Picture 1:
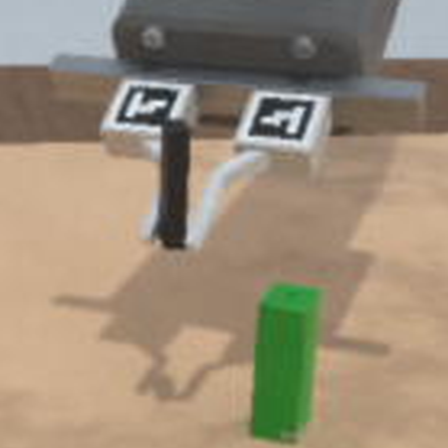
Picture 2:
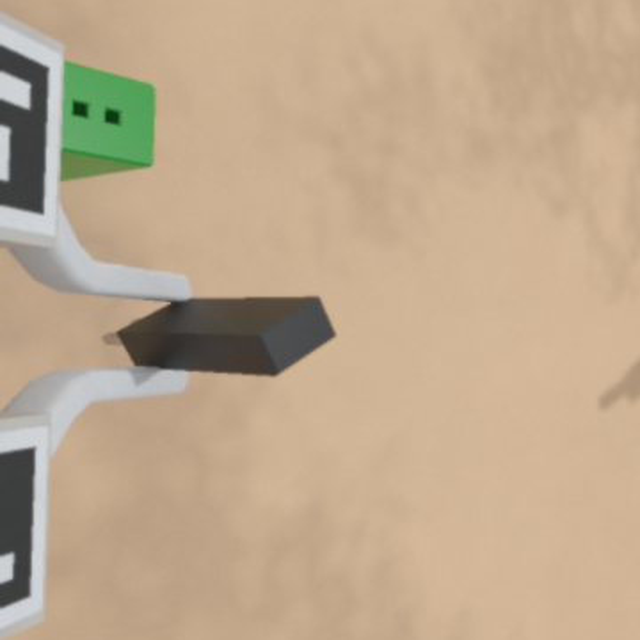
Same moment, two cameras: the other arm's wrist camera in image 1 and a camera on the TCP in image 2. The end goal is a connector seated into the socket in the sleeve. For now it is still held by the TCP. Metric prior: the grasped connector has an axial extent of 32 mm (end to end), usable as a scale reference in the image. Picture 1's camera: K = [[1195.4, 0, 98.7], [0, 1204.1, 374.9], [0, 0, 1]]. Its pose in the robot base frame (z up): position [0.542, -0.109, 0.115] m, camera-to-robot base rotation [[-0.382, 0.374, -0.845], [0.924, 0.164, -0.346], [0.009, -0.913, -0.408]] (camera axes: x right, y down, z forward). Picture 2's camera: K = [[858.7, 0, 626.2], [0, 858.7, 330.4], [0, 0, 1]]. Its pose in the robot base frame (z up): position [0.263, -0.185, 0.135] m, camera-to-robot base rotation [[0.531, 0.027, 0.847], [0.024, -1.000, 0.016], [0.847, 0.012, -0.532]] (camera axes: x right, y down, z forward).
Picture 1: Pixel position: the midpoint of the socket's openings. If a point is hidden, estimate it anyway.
[290, 295]
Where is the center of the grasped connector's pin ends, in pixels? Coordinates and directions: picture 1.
[170, 277]
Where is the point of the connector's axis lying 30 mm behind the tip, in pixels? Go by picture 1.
[175, 134]
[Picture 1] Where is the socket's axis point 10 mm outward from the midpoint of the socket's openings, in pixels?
[294, 248]
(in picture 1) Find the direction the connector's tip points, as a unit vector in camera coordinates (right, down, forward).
[-0.01, 0.91, 0.41]
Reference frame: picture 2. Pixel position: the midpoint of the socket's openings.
[97, 112]
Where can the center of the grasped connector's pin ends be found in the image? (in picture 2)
[121, 331]
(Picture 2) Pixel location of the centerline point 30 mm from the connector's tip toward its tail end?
[284, 335]
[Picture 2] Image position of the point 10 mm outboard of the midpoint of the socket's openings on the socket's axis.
[144, 101]
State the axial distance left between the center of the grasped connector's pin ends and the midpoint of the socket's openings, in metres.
0.001 m
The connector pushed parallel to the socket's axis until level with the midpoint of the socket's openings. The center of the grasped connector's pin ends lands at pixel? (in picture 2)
[116, 331]
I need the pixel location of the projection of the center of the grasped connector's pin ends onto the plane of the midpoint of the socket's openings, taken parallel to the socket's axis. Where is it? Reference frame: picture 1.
[170, 282]
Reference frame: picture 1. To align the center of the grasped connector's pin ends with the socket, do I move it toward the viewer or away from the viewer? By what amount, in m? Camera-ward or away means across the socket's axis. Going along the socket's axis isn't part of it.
toward, 0.004 m
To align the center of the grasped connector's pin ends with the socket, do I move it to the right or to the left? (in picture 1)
right
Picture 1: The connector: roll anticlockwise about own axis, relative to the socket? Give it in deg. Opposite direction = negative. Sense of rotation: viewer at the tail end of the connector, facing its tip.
30
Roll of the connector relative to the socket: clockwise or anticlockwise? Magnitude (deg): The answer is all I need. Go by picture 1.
anticlockwise, 30 deg
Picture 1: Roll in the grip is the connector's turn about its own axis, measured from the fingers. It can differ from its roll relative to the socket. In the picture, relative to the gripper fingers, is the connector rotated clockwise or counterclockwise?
It's rotated counterclockwise.
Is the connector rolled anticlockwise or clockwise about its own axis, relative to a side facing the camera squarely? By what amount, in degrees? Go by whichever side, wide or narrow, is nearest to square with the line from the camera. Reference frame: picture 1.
Unclear from this view: somewhere between 1 deg anticlockwise and 70 deg anticlockwise. I'd look again from closer, or from another side.
